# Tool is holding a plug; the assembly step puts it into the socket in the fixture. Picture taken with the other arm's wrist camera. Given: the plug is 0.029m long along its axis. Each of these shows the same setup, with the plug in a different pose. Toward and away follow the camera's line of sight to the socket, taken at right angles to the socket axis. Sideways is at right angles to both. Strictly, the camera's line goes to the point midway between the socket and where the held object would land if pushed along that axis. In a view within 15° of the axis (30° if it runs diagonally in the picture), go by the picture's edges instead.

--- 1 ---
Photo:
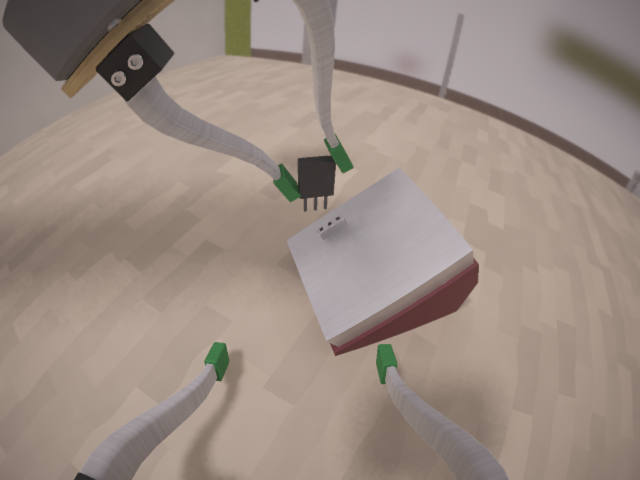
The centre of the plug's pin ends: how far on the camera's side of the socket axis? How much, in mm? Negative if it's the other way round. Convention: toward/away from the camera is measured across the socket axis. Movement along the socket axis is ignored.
-5
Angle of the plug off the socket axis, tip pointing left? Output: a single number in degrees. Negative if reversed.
29
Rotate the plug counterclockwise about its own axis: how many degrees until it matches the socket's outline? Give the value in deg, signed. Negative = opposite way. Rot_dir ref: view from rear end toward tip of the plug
7
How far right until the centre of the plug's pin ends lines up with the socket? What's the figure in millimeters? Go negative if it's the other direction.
1
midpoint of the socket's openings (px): (329, 223)
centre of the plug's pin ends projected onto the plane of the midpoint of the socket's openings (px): (323, 219)
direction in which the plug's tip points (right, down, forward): [-0.03, 0.69, 0.73]

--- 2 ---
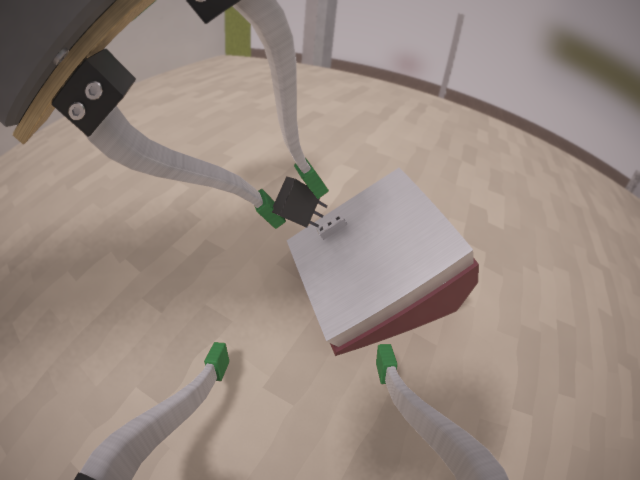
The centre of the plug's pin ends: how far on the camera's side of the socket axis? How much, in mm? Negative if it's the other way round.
3
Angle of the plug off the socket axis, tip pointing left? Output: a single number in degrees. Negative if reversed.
-14
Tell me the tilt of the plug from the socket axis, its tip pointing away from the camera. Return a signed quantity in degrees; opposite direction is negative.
9
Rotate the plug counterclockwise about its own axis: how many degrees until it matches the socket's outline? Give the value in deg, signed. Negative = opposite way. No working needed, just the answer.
-31
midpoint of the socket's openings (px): (329, 223)
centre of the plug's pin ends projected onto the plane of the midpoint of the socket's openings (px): (331, 228)
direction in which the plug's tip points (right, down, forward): [0.55, 0.23, 0.80]

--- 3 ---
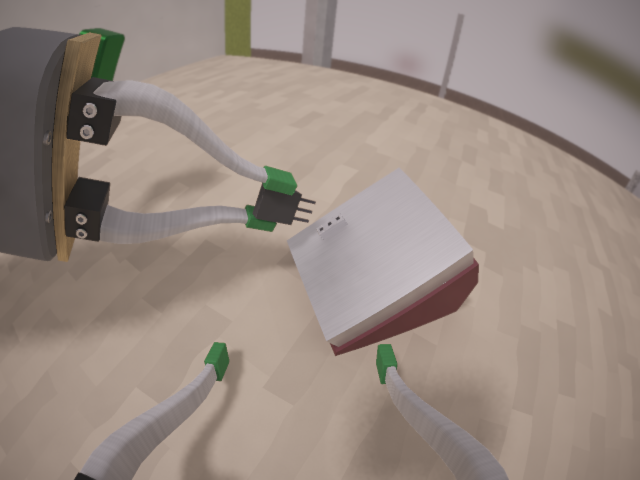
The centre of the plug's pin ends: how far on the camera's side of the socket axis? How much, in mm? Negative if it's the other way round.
-6
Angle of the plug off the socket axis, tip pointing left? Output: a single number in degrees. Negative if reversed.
-31
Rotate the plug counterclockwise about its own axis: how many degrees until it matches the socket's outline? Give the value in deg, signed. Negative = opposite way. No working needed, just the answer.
-19
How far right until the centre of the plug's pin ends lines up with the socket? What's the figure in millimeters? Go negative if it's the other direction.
3
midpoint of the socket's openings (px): (329, 223)
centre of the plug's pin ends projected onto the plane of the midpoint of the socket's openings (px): (319, 221)
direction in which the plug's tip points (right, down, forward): [0.82, 0.14, 0.56]

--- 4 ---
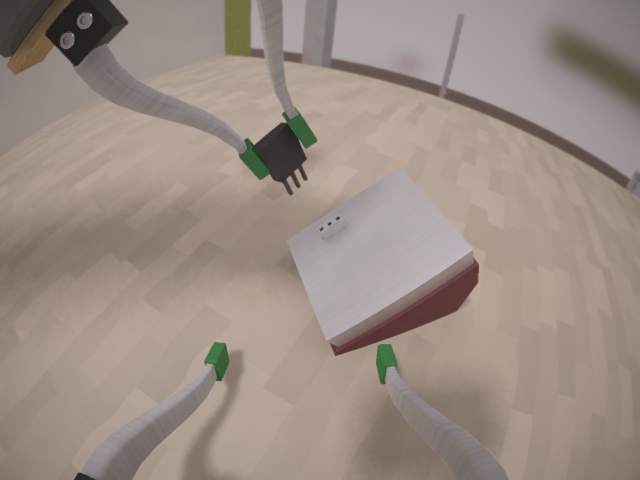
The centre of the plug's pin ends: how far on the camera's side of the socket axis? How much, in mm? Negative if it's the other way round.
-2
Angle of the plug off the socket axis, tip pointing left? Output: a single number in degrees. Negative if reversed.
10
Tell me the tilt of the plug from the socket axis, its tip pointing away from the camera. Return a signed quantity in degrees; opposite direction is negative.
-2
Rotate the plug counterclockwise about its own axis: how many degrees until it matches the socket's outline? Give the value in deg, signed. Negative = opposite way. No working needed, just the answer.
-31
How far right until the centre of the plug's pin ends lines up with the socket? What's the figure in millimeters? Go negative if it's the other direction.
1
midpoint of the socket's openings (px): (329, 223)
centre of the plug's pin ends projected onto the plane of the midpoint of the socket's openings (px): (326, 222)
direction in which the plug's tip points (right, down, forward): [0.31, 0.61, 0.73]

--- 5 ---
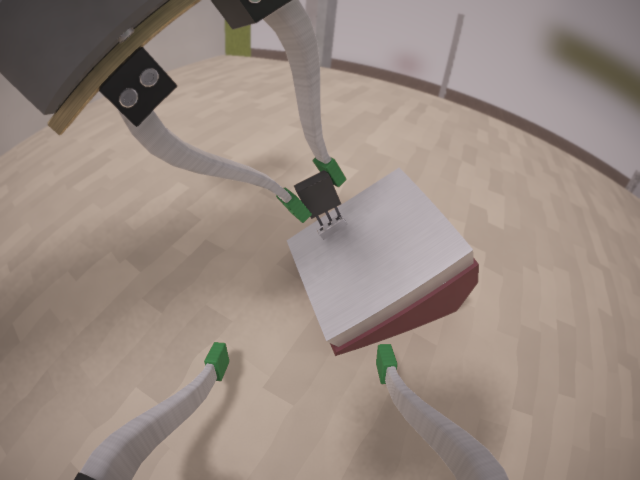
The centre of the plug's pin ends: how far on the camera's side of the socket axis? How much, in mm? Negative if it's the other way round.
0
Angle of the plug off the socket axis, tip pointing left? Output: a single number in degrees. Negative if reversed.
8
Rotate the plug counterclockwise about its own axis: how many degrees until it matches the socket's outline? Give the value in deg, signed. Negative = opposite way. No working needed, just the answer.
1
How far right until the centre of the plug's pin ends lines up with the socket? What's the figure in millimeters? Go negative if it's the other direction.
-1
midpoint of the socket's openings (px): (329, 223)
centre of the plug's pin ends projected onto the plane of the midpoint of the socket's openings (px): (331, 221)
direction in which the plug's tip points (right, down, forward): [0.32, 0.56, 0.77]

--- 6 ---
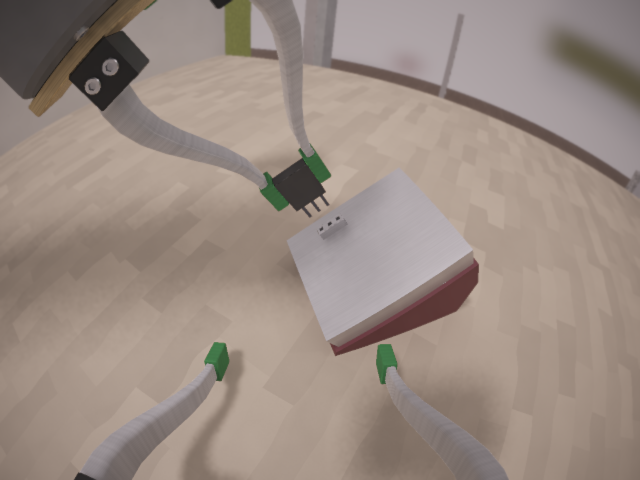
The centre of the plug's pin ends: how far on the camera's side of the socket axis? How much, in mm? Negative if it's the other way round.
0
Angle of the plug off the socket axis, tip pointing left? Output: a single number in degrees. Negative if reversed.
0
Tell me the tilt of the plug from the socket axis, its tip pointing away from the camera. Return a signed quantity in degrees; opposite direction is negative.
0
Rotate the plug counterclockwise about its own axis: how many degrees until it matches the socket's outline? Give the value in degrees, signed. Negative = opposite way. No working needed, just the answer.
0
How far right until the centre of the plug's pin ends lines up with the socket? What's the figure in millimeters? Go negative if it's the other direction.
0
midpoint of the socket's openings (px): (329, 223)
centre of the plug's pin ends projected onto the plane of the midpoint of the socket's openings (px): (329, 223)
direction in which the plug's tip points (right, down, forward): [0.44, 0.49, 0.75]

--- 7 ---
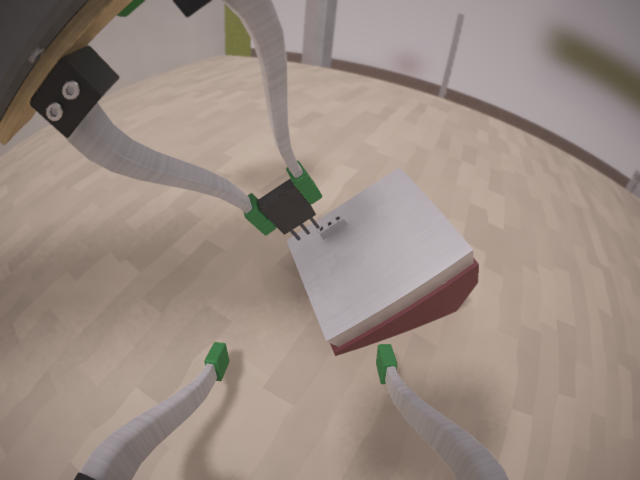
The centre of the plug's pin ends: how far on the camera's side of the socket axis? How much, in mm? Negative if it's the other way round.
10
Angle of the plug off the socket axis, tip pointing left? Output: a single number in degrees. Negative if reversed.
2
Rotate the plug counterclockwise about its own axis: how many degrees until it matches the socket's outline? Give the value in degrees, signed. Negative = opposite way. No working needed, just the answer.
-1
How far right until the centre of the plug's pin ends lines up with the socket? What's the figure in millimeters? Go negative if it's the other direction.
11
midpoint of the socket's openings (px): (329, 223)
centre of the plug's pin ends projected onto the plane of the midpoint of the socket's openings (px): (323, 249)
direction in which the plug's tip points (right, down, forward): [0.41, 0.51, 0.76]

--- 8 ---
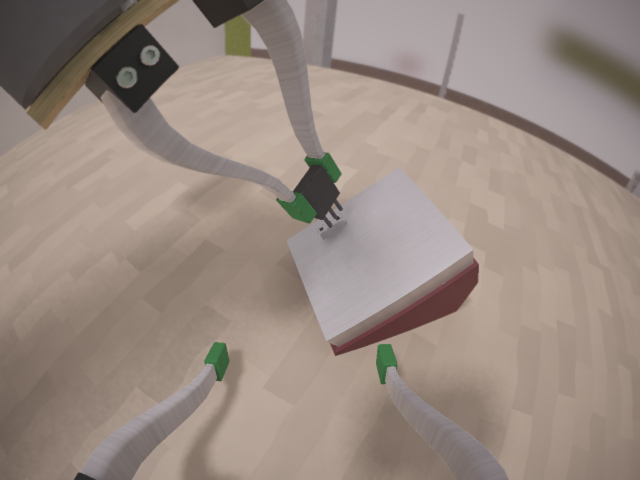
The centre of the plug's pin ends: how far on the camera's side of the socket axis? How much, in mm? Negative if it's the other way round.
5
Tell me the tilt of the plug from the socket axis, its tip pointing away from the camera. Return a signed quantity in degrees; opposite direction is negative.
-3
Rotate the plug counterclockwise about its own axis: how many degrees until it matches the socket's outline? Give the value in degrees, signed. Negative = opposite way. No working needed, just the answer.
-34
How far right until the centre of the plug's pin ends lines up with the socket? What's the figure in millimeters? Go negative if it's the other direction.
-4
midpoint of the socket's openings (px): (329, 223)
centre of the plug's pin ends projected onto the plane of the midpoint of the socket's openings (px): (340, 224)
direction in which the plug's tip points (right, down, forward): [0.46, 0.52, 0.72]
